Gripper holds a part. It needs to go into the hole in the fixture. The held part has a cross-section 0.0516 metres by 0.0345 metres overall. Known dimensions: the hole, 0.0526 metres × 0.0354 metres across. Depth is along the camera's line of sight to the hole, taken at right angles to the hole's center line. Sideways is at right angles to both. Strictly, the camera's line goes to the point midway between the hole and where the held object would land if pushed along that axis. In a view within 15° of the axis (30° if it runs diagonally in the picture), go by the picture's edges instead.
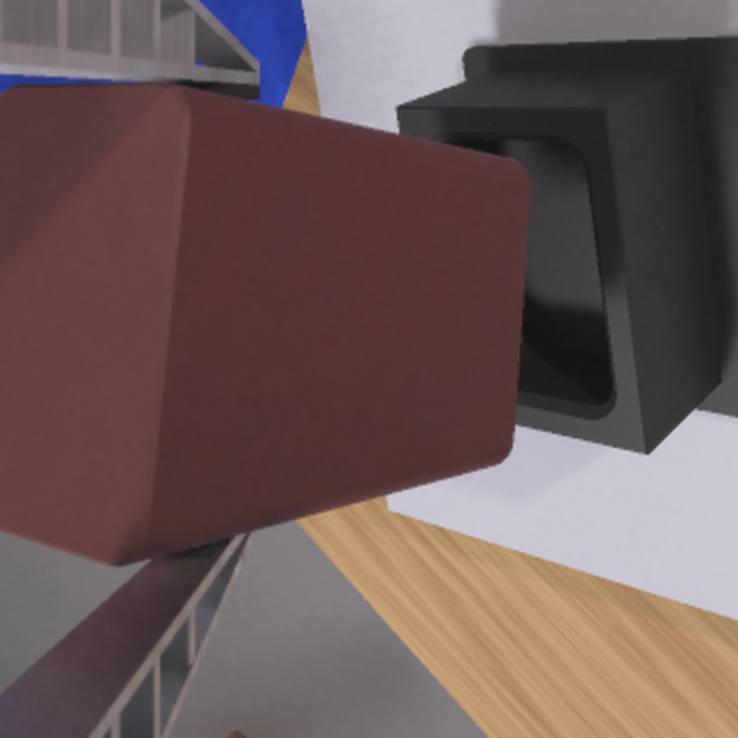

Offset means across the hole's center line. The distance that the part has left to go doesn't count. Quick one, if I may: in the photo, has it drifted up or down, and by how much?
Up, 3 mm
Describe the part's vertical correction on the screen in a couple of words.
Move it down
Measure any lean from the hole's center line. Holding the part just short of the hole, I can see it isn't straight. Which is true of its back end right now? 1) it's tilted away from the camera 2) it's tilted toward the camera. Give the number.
2
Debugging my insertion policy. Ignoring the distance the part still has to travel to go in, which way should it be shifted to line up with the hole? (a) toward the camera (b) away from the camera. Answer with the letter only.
b
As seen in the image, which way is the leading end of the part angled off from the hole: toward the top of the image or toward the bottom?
bottom
